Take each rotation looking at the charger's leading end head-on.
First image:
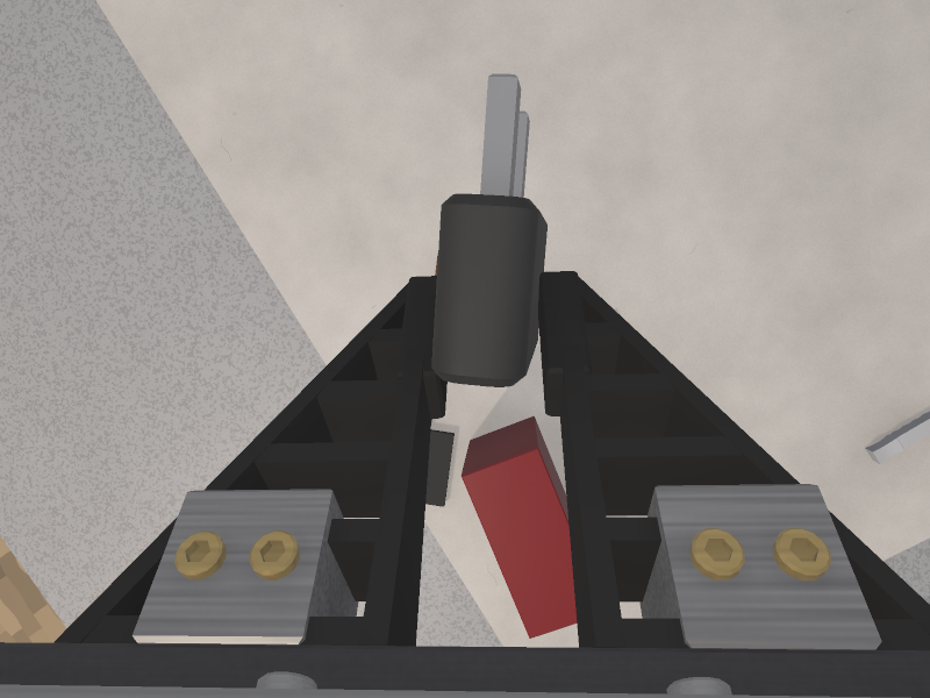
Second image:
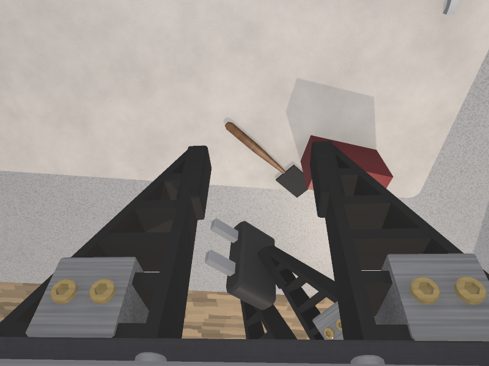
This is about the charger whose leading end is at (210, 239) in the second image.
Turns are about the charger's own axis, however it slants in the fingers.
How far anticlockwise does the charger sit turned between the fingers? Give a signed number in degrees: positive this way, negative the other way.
-5
